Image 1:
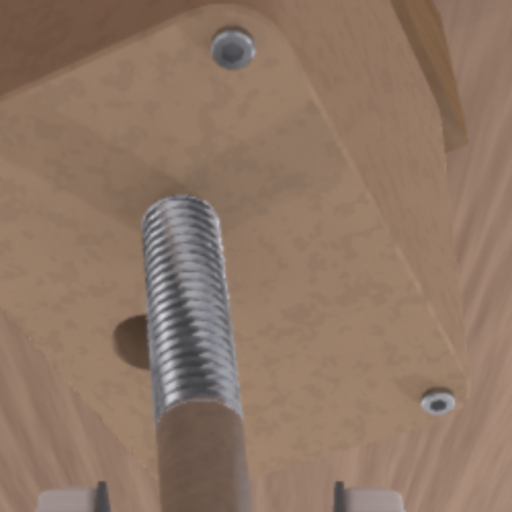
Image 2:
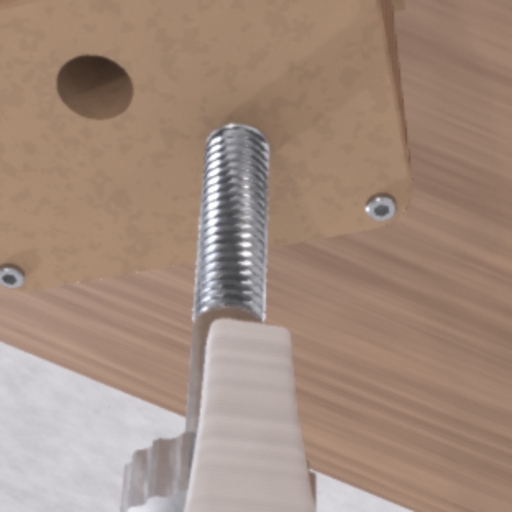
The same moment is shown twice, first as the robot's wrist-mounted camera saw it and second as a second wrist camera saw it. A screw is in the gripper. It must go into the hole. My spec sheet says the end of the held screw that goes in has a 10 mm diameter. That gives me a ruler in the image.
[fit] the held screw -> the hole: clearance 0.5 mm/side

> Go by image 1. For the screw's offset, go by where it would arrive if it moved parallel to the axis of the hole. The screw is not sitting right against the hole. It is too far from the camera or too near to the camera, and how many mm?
Too near to the camera, by 22.3 mm.
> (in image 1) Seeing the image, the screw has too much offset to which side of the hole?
The right
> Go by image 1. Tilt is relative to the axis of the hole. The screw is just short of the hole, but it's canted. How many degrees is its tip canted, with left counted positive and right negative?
+6°
